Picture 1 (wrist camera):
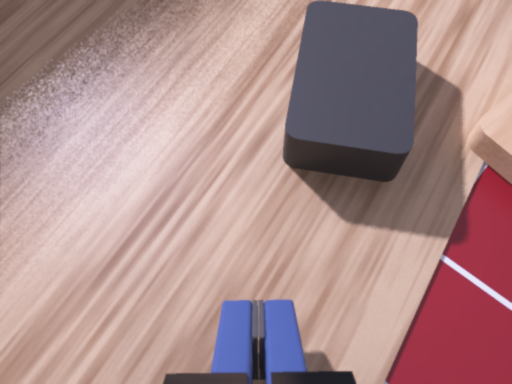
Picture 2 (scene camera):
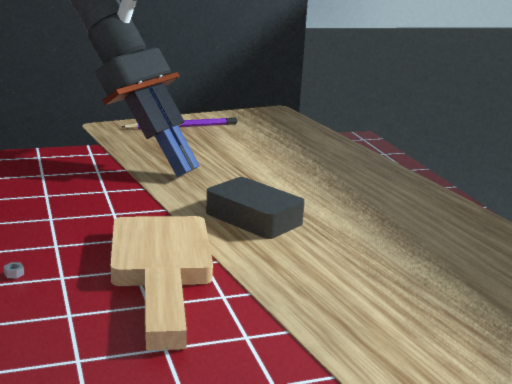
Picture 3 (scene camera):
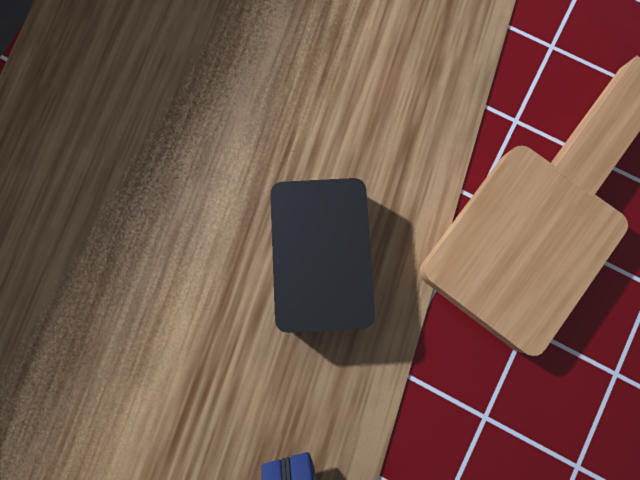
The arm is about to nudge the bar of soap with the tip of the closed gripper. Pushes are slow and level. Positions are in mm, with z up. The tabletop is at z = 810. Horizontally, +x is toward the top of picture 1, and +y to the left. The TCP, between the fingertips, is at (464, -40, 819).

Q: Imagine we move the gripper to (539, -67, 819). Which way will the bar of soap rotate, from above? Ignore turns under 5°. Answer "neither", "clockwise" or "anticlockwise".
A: neither

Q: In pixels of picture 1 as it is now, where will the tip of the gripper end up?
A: (320, 143)

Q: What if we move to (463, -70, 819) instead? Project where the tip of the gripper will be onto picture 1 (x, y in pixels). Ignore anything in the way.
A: (342, 322)

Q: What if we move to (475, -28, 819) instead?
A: (228, 290)

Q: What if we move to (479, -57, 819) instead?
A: (303, 278)

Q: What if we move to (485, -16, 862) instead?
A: (180, 218)
